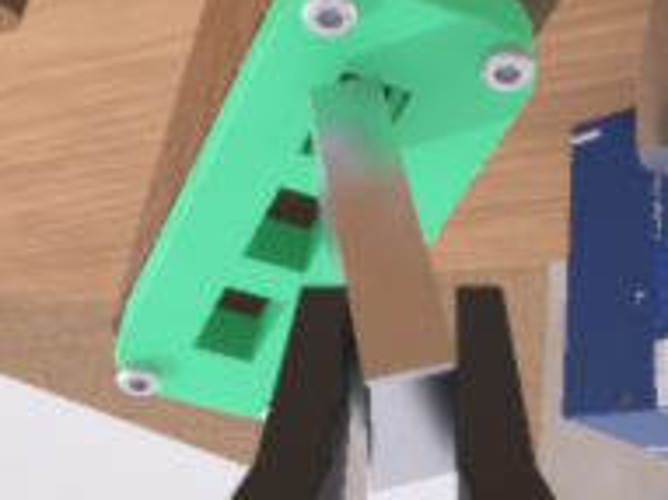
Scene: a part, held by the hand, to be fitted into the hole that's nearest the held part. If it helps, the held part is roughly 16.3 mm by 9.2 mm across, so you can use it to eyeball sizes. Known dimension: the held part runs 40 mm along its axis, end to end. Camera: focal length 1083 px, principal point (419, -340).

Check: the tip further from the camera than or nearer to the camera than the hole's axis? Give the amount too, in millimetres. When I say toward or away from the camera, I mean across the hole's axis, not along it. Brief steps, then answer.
Tip at (346, 127), hole at (354, 123)
Gap along the axis ≈ 1.8 mm
Pushed straight in, it lands at (347, 115)
Its miss has a component of 7.2 px nearer to the camera
Scale that way ≈ 5.18 px/mm
Offset = 7.2 / 5.18 = 1.4 mm
Final answer: nearer, 1.4 mm
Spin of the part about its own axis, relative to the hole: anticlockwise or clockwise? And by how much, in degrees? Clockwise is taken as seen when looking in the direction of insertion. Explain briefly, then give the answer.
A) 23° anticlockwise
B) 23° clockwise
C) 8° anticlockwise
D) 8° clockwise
Across its tip, its midline runs from (315, 133) to (376, 121)
Matched to the hole, that would run from (316, 123) to (374, 131)
So it's rolled about 23° anticlockwise
Final answer: A
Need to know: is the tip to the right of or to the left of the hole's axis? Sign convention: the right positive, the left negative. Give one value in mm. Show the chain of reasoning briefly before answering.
Tip at (346, 127), hole at (354, 123)
Gap along the axis ≈ 1.8 mm
Pushed straight in, it lands at (347, 115)
Its miss has a component of 8.1 px to the left
Scale that way ≈ 7.49 px/mm
Offset = 8.1 / 7.49 = 1.1 mm
Final answer: -1.1
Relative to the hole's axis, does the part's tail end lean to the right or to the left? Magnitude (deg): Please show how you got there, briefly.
Tip at (346, 127)
30 mm back along its center line: (392, 337)
If it were straight, that would be at (325, 363)
The difference has a component of 64.8 px to the right
At about 9.36 px/mm, that's 64.8 / 9.36 = 6.9 mm
Its tail end leans asin(6.9 / 30) = 13° that way, so its tip points to the left
Final answer: right, 13°
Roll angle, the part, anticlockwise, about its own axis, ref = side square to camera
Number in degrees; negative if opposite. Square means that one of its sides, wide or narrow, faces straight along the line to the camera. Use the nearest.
-7
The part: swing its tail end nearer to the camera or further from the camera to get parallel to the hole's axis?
further
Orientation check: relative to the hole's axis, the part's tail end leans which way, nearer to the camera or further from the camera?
nearer
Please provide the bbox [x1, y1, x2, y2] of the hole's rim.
[298, 71, 413, 172]
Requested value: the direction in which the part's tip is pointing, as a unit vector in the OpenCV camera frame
[-0.23, -0.36, 0.91]
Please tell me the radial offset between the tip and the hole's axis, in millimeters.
1.8 mm
